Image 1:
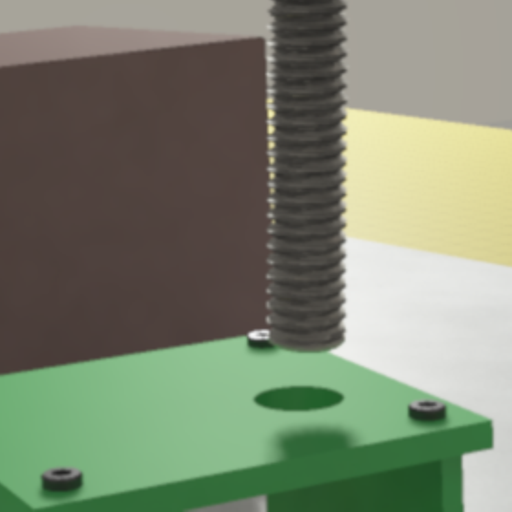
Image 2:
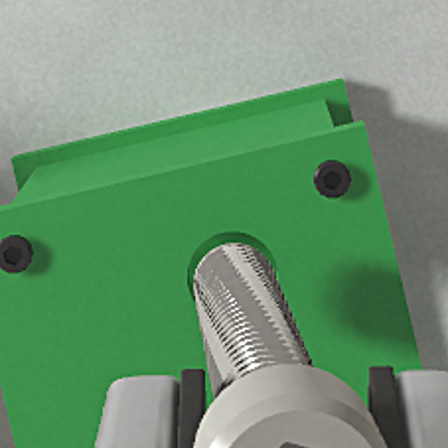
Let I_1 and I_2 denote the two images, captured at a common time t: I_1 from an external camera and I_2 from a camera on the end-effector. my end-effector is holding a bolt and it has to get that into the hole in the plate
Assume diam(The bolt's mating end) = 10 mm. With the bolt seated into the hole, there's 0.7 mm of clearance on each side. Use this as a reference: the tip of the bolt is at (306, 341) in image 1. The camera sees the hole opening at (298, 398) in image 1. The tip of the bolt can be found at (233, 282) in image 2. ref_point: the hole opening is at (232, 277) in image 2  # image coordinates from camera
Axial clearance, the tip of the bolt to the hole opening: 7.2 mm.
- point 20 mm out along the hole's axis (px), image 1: (293, 240)
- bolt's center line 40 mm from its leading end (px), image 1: (308, 22)
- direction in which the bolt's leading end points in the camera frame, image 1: [0.01, 0.98, 0.18]
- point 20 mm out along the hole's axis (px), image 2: (231, 324)
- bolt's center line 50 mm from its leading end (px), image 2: (277, 425)
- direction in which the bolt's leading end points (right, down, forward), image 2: [-0.08, 0.00, 1.00]
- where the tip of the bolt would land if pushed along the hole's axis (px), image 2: (234, 267)
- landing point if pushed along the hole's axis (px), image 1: (308, 397)

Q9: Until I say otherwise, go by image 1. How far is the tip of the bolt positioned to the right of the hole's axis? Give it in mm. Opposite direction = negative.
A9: +1

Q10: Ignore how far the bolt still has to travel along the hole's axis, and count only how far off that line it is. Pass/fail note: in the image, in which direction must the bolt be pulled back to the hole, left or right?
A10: Left

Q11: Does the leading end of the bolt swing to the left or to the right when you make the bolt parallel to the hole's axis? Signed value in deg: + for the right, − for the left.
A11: +2

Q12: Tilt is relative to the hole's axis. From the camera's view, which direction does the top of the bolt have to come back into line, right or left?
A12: Left

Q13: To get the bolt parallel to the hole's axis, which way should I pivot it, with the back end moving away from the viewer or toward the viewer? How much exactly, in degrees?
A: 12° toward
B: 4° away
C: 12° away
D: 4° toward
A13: B

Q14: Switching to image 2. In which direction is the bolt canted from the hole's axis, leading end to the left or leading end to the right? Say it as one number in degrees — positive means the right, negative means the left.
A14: -5

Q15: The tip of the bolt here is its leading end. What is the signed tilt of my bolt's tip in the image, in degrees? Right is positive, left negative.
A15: -5°
